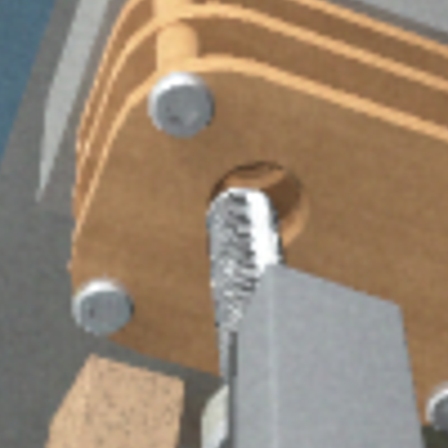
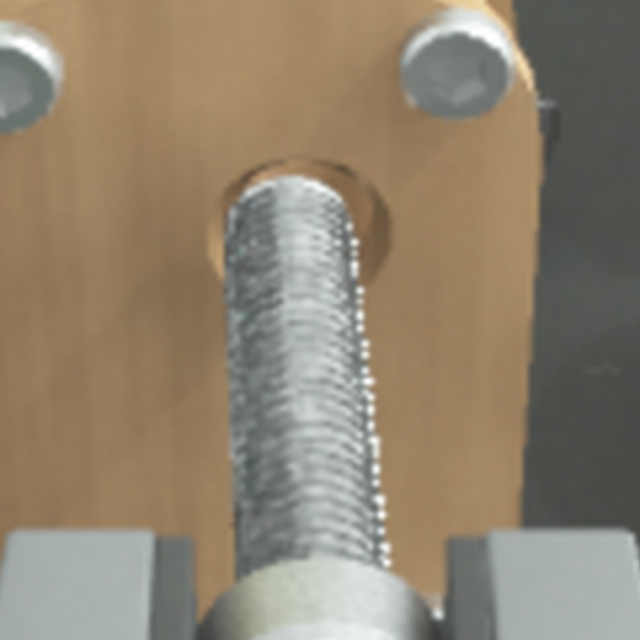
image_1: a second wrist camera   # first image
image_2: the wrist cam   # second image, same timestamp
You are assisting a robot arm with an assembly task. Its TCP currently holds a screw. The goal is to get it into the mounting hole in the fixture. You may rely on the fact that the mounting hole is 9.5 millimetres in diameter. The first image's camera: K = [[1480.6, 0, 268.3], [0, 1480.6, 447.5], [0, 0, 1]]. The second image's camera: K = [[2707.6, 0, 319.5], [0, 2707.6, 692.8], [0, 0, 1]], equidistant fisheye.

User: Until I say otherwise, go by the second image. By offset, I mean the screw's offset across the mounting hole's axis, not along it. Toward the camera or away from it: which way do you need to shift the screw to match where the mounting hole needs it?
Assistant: Away
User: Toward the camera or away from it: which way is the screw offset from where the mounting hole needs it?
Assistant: Toward
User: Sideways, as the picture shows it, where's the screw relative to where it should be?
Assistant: Too far left
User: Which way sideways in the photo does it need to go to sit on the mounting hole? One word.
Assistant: right
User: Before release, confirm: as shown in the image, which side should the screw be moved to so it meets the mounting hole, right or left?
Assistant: Right
